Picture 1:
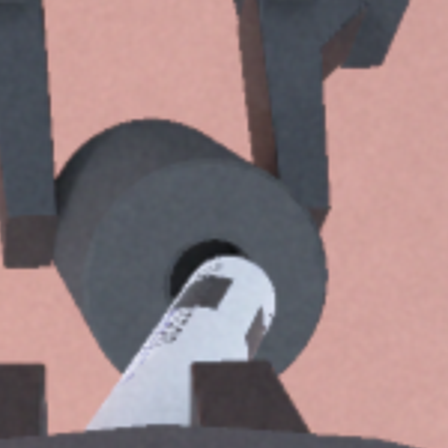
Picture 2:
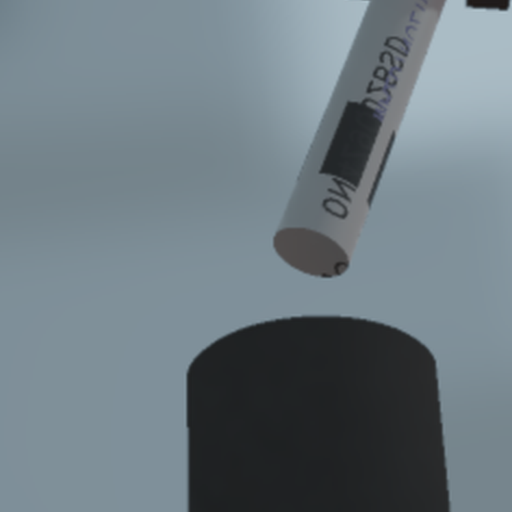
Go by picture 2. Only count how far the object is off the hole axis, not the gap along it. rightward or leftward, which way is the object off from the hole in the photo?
rightward

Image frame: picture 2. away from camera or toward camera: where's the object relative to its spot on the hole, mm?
toward camera, 1.7 mm

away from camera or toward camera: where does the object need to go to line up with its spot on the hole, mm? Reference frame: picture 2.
away from camera, 1.7 mm

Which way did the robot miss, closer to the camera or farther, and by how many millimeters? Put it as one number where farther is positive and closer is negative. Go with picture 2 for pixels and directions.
-1.7 mm

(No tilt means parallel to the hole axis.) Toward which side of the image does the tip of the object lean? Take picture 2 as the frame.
Left

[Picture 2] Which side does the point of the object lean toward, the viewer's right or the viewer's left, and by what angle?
The viewer's left, 20°

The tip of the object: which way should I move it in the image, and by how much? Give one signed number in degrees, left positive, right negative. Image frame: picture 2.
-20°

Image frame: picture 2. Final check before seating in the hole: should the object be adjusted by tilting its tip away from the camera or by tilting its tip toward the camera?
It should be adjusted by tilting its tip 3° away from the camera.
